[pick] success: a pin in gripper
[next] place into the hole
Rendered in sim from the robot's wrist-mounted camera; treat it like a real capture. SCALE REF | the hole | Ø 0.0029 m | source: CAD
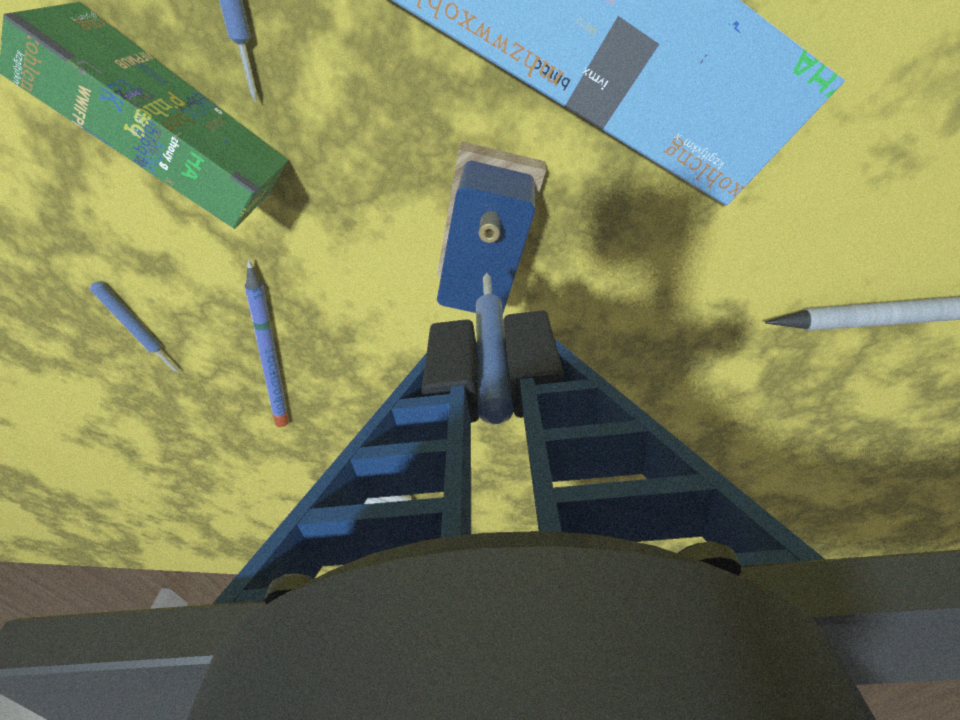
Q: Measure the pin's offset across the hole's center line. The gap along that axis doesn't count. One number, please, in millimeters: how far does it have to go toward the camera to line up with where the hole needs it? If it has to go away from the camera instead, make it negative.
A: +2.7 mm
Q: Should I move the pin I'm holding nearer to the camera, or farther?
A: I should move it nearer.
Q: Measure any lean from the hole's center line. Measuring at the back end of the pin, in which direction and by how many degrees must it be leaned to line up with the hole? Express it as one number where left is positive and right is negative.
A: +5°
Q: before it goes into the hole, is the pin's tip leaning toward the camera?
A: no
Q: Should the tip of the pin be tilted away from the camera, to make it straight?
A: No
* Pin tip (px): (486, 273)
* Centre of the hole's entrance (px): (489, 234)
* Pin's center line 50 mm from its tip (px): (494, 389)
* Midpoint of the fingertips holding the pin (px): (490, 335)
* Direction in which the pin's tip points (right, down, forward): [0.00, -0.58, 0.81]
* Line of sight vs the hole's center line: 28°
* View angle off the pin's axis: 25°
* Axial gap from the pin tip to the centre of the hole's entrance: 17.4 mm
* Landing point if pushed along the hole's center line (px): (490, 242)
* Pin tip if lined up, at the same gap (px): (485, 264)
